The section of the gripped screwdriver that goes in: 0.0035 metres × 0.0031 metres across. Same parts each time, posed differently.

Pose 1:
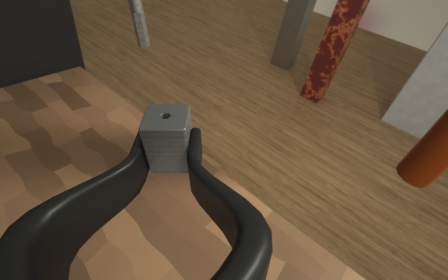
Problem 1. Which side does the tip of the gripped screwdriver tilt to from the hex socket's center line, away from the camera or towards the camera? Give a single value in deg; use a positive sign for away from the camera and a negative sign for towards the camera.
0.0
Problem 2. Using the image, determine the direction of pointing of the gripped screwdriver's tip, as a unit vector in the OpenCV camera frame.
[0.00, 0.74, 0.67]
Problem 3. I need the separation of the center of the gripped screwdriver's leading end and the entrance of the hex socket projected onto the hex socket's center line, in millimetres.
28

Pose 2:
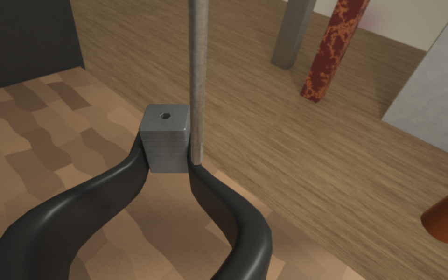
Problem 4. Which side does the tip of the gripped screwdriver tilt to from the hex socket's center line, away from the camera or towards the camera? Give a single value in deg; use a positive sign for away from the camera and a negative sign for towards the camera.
7.0
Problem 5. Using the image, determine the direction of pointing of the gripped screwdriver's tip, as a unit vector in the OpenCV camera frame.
[-0.08, 0.66, 0.74]
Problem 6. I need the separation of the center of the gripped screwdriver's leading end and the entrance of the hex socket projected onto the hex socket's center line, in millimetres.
2

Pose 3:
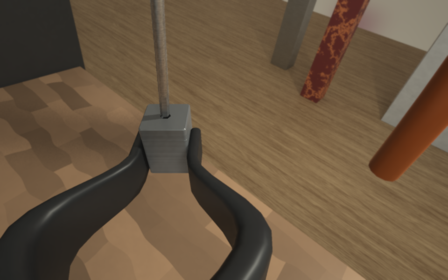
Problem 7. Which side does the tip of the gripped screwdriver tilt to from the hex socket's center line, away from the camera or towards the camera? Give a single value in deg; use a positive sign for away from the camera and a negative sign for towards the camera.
9.8
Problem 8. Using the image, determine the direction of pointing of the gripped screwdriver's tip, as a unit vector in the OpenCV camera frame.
[-0.12, 0.63, 0.76]
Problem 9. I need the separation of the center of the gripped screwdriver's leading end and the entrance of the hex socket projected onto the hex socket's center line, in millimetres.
1

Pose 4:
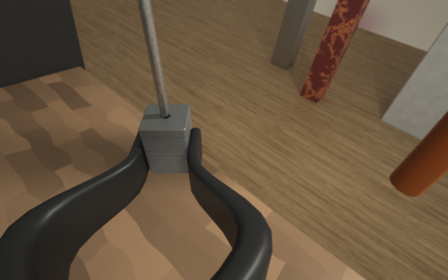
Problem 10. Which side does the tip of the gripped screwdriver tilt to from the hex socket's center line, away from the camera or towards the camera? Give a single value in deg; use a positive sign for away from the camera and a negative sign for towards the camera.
0.0
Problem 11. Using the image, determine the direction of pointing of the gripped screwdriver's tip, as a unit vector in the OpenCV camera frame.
[0.00, 0.74, 0.67]
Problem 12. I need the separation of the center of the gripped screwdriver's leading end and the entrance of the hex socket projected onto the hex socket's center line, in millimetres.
1

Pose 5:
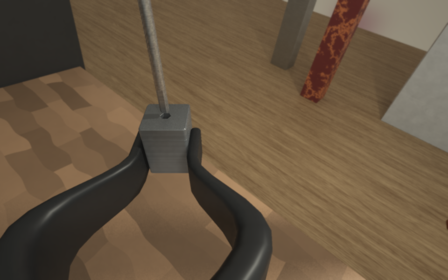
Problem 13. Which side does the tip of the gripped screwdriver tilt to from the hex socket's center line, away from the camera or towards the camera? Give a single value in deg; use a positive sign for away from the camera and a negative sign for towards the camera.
0.2
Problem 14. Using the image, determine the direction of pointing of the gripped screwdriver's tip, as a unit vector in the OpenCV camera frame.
[0.00, 0.74, 0.67]
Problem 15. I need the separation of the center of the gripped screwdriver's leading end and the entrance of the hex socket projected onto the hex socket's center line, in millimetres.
2

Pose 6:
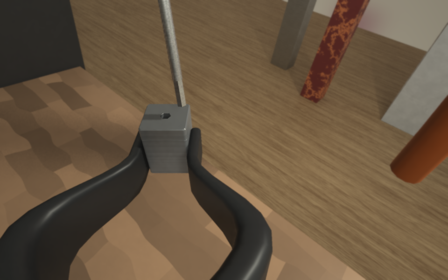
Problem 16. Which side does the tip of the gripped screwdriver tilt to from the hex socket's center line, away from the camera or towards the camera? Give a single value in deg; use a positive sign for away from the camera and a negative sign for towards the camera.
-10.7
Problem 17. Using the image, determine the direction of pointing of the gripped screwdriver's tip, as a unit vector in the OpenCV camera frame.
[0.07, 0.85, 0.53]
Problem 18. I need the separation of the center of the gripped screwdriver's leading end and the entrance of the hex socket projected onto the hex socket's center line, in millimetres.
5

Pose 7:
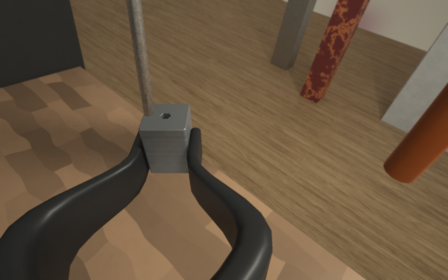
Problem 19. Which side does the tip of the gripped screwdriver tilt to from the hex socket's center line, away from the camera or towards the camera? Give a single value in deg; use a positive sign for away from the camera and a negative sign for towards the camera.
5.1
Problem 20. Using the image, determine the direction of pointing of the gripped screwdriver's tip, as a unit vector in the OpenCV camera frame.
[-0.10, 0.70, 0.71]
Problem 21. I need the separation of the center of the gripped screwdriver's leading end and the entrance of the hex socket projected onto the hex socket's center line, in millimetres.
6

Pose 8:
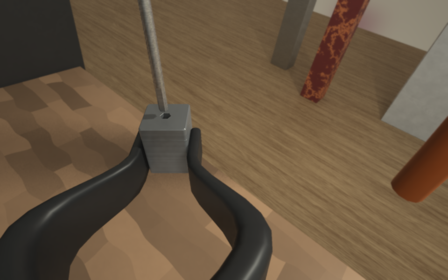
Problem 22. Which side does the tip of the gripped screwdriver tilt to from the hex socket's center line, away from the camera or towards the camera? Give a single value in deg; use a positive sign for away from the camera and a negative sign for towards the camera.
-1.7
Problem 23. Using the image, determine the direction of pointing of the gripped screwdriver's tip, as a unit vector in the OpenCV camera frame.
[0.00, 0.76, 0.65]
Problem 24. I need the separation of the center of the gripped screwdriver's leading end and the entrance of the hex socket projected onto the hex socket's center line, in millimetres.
3
